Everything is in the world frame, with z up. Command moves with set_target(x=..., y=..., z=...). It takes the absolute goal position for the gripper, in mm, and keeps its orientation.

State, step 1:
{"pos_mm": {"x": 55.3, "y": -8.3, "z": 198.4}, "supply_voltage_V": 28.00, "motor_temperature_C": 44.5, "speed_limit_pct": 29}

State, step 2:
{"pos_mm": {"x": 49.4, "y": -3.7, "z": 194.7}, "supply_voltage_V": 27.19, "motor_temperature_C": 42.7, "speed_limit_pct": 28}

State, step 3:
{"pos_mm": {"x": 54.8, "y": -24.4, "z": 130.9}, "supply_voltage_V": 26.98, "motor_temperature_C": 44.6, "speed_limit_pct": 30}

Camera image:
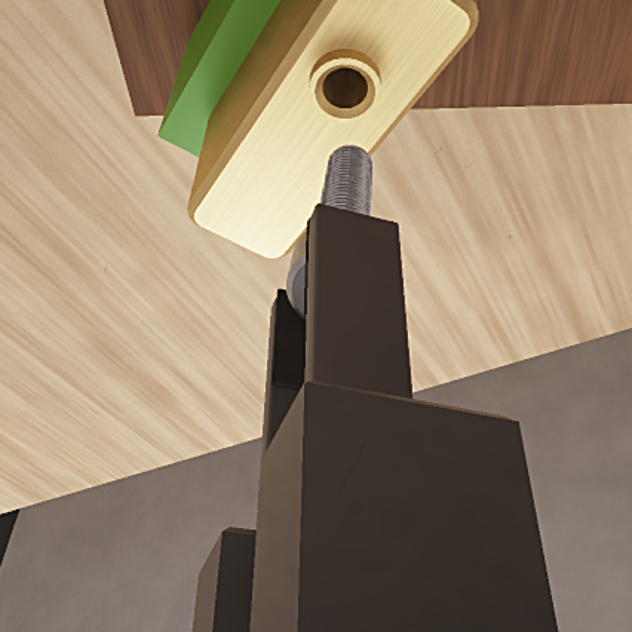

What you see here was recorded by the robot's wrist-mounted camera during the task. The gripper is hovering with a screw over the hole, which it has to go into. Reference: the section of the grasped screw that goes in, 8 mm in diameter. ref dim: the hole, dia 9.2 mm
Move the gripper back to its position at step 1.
set_target(x=55.3, y=-8.3, z=198.4)
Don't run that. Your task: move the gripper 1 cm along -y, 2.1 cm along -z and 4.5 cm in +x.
set_target(x=99.8, y=-34.4, z=109.9)
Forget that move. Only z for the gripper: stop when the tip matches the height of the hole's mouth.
set_target(x=54.8, y=-24.4, z=103.9)
